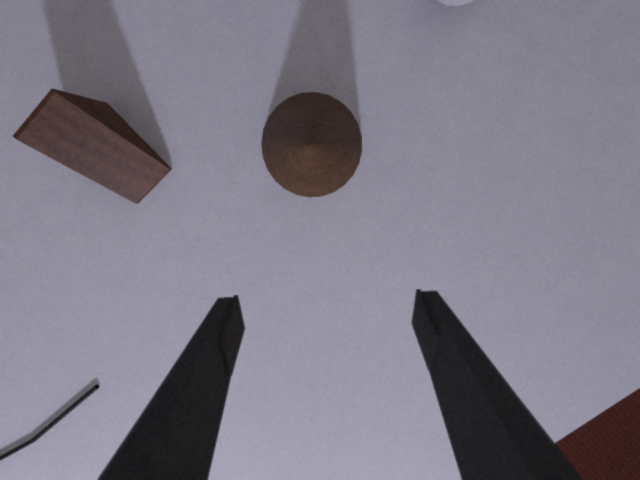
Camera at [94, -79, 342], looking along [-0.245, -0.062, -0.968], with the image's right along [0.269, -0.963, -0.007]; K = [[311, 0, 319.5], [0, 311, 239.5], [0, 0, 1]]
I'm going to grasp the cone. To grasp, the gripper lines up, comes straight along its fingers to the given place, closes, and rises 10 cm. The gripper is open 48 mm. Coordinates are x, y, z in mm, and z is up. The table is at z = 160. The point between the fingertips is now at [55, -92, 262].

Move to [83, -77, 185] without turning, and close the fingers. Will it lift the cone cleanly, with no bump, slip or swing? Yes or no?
No

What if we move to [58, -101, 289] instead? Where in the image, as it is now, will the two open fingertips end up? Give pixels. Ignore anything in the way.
[256, 373] and [500, 366]

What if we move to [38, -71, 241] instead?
[189, 310] and [324, 306]
